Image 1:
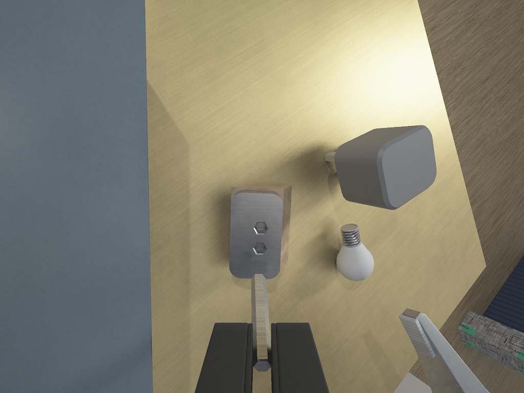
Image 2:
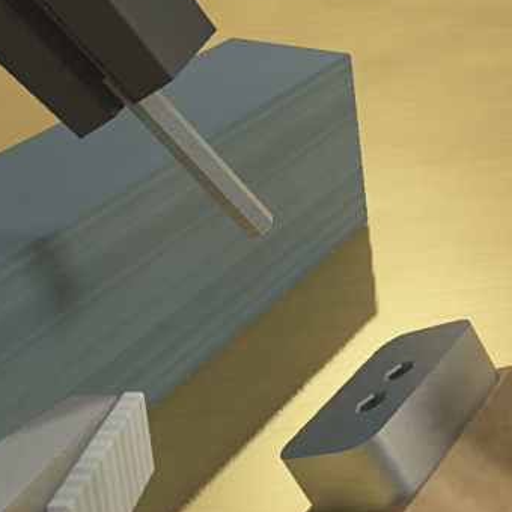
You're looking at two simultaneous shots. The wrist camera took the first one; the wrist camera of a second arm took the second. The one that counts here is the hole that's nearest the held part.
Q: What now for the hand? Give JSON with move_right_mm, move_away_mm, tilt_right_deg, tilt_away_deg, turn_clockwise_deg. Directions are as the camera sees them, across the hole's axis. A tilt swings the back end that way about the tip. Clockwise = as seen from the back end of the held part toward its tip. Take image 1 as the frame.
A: {"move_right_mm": 0.9, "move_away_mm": 0.1, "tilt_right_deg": -2, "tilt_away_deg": -17, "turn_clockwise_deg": 2}
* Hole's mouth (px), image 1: (260,248)
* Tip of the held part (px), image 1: (258,278)
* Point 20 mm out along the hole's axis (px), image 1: (260,261)
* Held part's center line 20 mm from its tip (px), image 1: (260,318)
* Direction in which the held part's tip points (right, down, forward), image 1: [-0.04, -0.42, 0.91]
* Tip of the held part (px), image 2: (263,228)
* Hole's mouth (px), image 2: (371,401)
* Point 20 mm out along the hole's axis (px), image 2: (319,316)
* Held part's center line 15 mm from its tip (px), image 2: (207,168)
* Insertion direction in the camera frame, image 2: [0.46, 0.83, 0.32]
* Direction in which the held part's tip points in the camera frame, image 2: [0.55, 0.64, 0.53]
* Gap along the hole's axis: 39.5 mm
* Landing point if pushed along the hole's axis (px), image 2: (368,402)
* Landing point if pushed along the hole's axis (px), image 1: (258,248)
